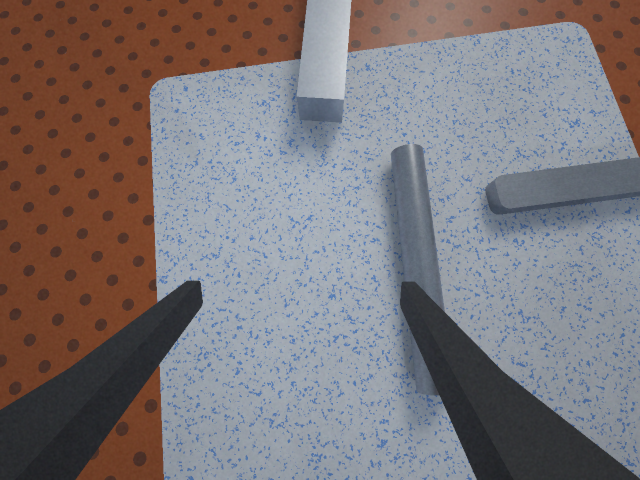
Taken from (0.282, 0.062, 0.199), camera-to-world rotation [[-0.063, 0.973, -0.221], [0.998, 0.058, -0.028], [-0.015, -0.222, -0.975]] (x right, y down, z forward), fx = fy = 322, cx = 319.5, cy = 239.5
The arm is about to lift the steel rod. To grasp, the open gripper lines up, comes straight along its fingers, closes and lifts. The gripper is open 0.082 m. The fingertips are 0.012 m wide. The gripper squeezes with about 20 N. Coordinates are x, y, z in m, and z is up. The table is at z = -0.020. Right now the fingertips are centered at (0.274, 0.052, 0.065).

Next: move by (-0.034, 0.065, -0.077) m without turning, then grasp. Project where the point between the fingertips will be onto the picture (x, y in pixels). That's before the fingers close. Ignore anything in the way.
(410, 254)

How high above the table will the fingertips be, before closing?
0.008 m

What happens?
It's held firmly, and lifts cleanly.

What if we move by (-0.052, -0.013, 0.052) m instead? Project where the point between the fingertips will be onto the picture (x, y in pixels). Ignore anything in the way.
(255, 98)

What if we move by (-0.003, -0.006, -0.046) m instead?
(297, 291)
